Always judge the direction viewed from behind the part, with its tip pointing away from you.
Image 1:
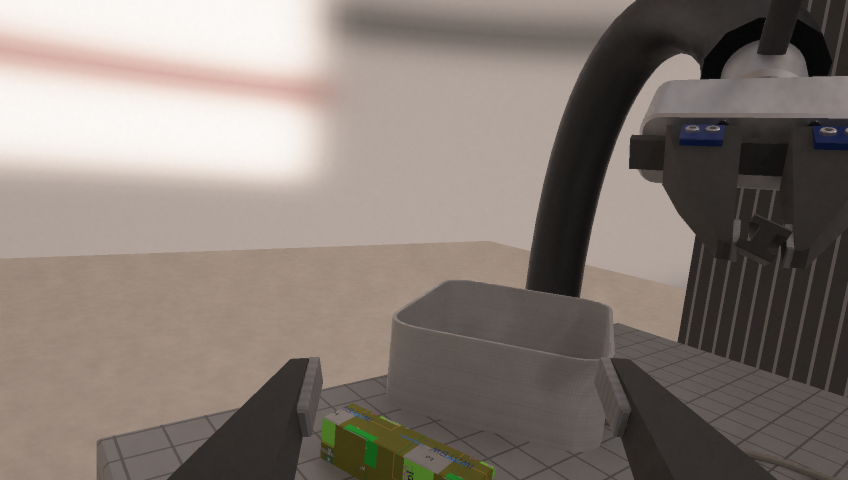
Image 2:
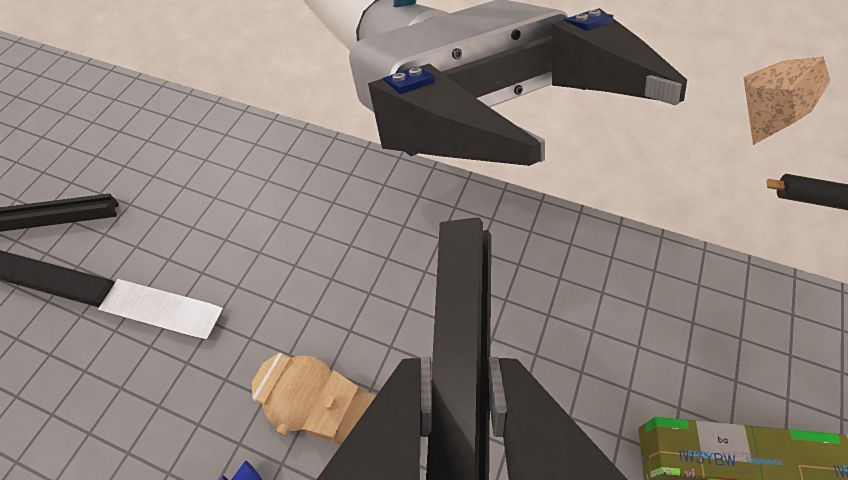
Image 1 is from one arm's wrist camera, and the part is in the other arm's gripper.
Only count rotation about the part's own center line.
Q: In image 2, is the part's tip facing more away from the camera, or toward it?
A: Away
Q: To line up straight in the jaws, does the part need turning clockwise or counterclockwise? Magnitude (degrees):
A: 23° clockwise
